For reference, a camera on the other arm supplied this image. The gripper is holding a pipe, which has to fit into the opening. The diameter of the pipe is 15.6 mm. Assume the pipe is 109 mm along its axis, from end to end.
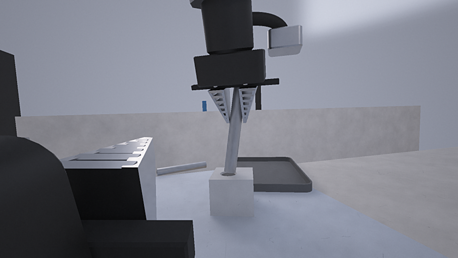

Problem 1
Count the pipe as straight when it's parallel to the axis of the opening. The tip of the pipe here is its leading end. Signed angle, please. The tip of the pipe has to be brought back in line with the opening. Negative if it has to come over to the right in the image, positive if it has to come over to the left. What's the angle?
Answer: -8.4°
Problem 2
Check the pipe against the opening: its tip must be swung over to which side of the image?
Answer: Right
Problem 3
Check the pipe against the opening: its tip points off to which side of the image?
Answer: Left
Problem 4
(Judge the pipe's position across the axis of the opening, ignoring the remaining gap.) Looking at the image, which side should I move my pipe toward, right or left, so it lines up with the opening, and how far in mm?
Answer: Left, 2.1 mm
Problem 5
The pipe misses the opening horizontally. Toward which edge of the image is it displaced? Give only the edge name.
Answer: right
